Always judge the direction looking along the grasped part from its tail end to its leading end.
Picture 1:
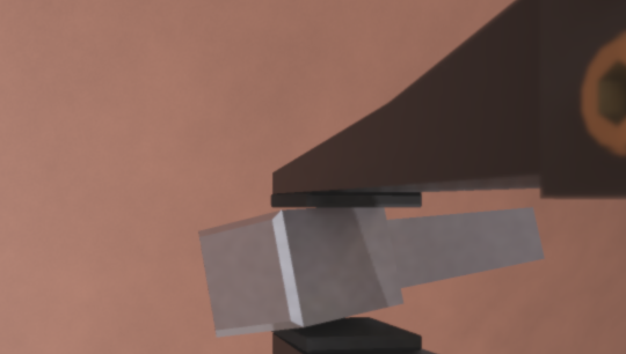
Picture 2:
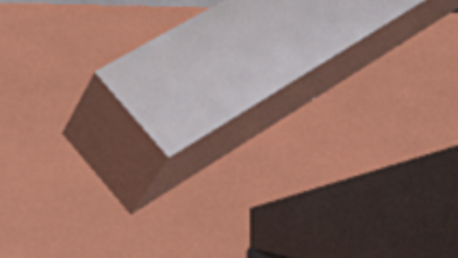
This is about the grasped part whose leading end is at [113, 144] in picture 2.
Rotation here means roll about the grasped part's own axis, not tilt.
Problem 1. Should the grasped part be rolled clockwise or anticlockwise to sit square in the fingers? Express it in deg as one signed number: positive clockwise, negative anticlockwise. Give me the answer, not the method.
11.7
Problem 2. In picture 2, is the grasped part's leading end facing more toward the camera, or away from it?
Toward
